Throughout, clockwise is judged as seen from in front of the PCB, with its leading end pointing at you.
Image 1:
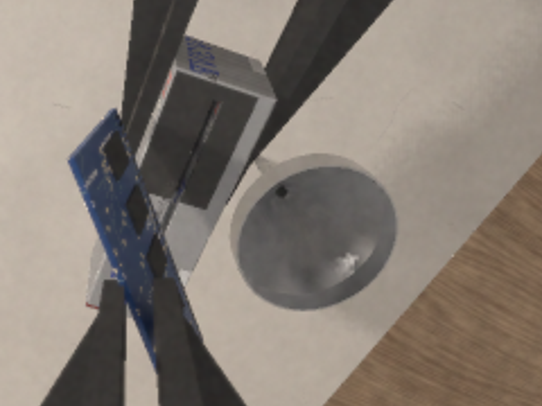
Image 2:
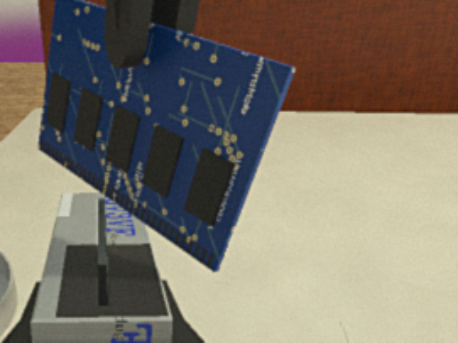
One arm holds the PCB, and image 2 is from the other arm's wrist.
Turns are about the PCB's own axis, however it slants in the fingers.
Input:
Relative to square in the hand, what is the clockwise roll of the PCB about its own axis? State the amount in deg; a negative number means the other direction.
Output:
+19
